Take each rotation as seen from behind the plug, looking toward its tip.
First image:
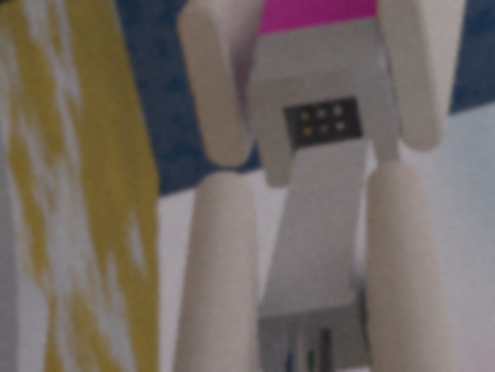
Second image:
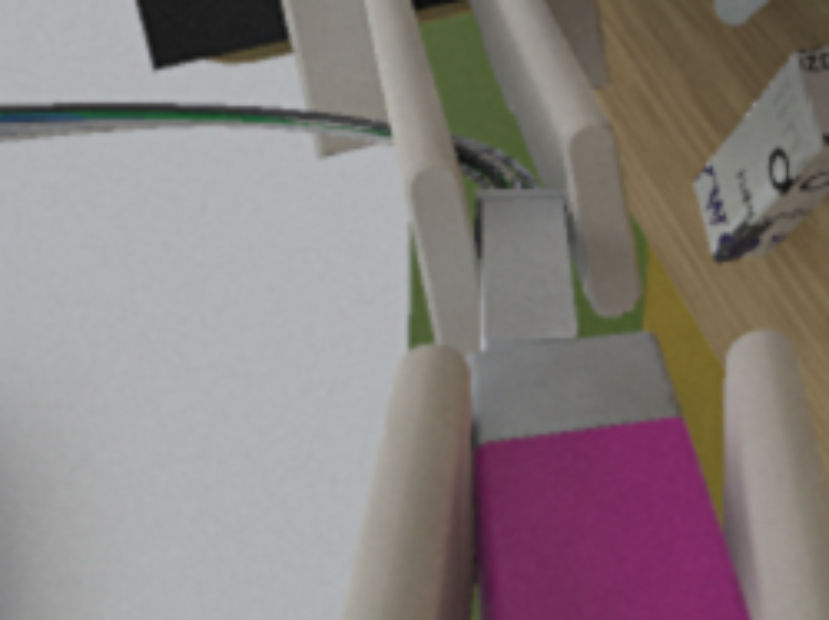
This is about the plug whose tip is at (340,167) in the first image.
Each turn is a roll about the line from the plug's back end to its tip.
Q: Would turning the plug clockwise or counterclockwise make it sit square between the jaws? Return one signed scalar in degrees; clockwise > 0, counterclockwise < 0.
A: 12
